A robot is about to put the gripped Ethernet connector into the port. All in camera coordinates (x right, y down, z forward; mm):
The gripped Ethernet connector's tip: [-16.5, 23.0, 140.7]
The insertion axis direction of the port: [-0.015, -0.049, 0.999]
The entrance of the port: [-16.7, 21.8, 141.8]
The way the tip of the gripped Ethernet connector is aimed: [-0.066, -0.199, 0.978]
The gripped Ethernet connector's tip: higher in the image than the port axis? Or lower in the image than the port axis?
lower

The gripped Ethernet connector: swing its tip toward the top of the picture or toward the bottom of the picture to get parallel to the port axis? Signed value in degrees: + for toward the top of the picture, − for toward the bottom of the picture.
-9

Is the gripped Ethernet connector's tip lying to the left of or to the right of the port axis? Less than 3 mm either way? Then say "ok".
ok

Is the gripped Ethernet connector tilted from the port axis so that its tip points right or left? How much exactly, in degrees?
3° left
